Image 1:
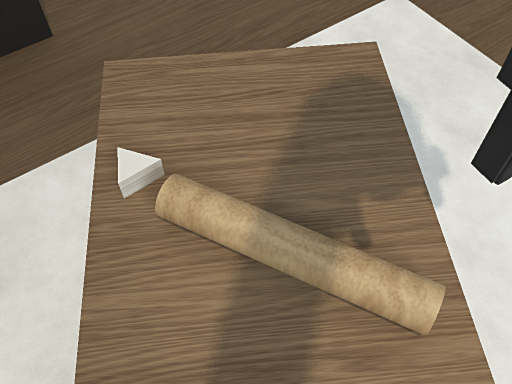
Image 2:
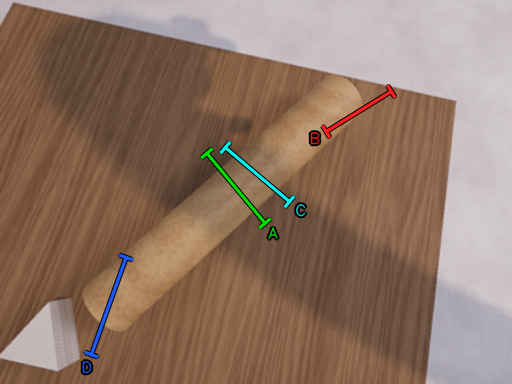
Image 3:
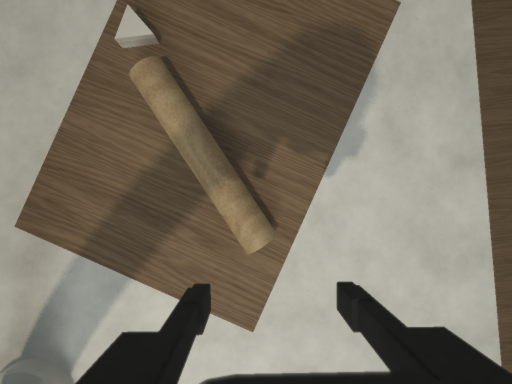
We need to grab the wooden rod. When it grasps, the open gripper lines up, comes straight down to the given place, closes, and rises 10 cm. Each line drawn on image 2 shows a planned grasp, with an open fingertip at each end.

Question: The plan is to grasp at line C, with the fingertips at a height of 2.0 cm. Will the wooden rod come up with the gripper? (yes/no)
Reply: yes

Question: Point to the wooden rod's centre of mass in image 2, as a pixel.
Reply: [234, 192]
